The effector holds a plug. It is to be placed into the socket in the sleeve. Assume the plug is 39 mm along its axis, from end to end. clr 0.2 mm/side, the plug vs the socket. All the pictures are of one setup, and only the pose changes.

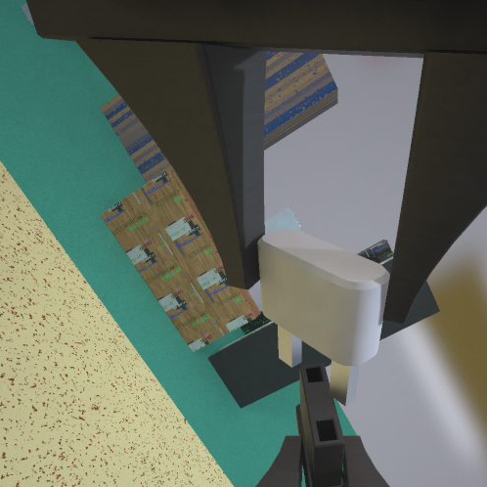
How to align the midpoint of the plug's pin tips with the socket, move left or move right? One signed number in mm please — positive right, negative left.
+1.7

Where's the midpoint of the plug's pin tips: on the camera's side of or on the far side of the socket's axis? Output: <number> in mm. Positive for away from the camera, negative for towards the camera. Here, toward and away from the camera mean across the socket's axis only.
+7.8

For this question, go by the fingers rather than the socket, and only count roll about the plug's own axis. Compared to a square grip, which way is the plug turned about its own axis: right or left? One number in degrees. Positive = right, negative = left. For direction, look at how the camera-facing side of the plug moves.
-25

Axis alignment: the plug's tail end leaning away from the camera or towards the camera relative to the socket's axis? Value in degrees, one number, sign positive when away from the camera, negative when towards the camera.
-1

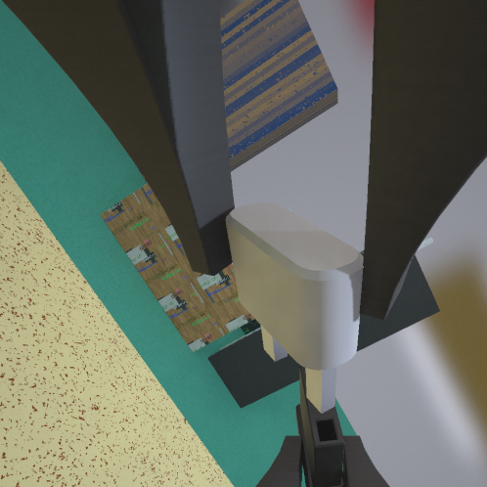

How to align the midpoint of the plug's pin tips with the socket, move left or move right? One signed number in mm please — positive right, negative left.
+6.3

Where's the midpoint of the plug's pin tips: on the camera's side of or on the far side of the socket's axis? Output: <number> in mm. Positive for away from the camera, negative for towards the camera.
-1.3

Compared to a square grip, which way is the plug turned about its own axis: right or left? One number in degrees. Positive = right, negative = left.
-31

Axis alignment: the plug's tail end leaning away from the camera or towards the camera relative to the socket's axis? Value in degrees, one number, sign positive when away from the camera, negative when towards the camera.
-4

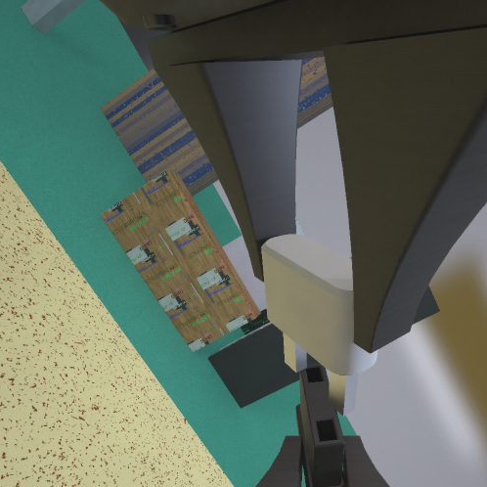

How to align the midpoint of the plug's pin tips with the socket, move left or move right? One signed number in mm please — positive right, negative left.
+0.9

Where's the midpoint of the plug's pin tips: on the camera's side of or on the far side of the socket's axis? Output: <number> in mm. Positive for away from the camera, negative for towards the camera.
+5.4

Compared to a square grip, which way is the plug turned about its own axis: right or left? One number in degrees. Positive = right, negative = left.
0

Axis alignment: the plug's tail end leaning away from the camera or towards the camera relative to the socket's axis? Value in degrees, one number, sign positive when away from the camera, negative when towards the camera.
0

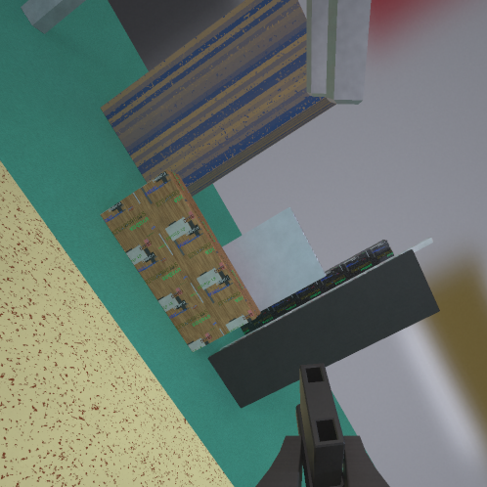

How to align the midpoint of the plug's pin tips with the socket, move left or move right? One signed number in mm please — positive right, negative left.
0.0

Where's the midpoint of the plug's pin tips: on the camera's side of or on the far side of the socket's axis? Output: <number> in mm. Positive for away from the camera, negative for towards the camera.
0.0

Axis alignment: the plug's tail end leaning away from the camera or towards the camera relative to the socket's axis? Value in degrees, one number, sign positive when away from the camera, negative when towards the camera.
0

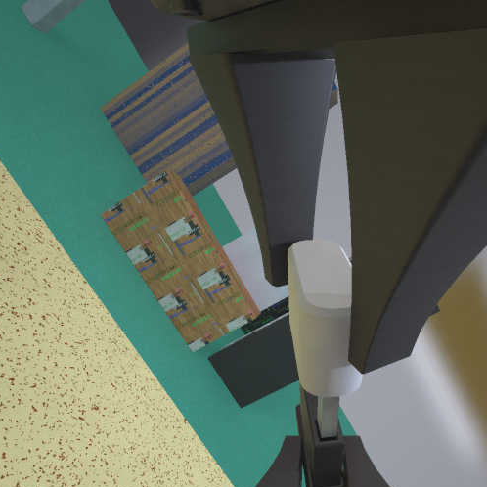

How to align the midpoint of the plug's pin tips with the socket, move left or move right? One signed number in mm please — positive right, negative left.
-0.1

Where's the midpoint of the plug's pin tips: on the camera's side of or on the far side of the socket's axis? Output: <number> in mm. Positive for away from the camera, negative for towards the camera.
0.0

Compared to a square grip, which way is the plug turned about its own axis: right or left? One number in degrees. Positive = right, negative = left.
-21

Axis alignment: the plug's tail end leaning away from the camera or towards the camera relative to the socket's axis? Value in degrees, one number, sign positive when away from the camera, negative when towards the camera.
0

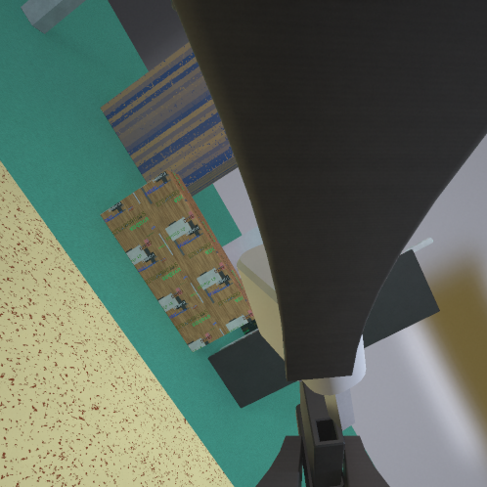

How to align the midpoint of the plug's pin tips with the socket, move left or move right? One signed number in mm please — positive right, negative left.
+0.1

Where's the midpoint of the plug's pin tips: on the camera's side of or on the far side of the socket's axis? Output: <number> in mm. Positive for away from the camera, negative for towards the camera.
-0.1

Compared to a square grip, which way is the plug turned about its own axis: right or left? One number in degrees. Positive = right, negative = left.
+23

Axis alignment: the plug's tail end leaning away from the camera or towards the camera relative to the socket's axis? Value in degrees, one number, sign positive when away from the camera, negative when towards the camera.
-4

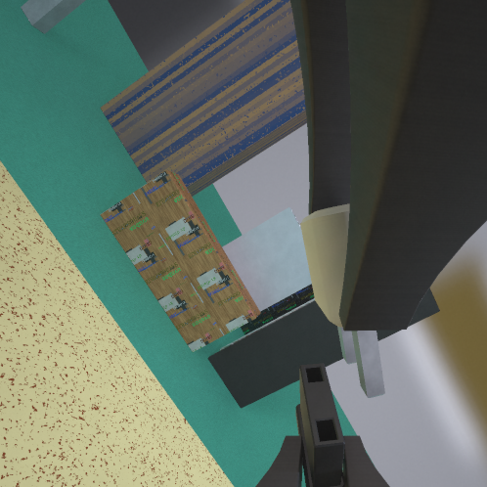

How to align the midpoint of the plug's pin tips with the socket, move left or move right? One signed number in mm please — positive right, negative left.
-10.5

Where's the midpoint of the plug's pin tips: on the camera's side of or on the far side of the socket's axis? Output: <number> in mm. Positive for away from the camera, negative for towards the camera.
-2.5

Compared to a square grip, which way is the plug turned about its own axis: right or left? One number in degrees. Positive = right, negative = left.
+3

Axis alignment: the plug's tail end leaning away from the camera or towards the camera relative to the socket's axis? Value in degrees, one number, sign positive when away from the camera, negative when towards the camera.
+17

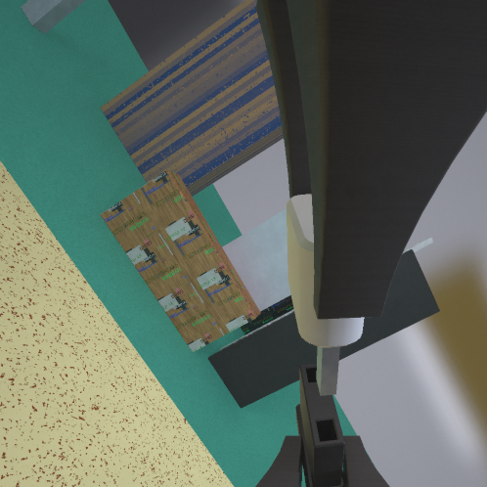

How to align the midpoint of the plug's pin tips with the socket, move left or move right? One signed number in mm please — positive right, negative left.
+0.5

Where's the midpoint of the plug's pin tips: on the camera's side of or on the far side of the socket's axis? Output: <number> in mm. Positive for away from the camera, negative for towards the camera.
+5.1

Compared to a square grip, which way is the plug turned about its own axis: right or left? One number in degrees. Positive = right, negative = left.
0

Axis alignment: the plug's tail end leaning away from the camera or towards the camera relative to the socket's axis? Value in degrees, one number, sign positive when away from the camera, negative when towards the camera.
0
